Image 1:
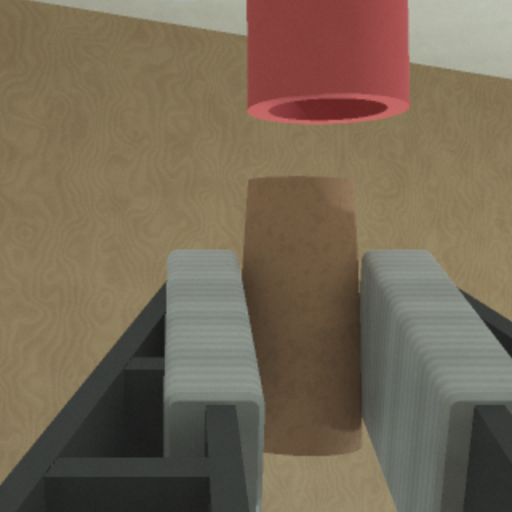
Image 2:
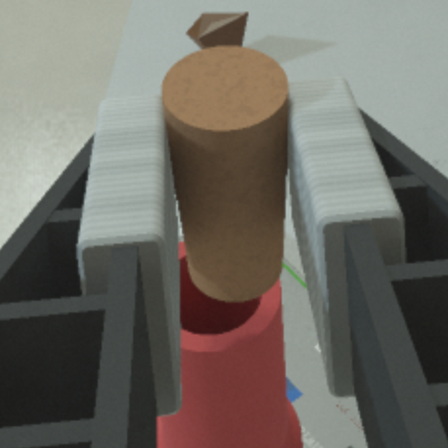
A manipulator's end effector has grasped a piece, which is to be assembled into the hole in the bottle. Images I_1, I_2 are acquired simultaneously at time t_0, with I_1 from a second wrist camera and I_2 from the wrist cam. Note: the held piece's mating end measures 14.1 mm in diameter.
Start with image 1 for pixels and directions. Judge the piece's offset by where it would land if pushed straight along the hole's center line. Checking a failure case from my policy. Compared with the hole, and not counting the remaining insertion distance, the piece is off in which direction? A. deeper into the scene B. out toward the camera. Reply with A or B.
B
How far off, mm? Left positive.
3.2 mm
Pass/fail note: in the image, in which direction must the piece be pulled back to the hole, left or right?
Right
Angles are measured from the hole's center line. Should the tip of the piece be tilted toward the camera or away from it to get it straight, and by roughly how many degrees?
Away from the camera, 2°
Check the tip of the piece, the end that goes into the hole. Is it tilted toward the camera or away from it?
Toward the camera
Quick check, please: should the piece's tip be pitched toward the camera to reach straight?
No
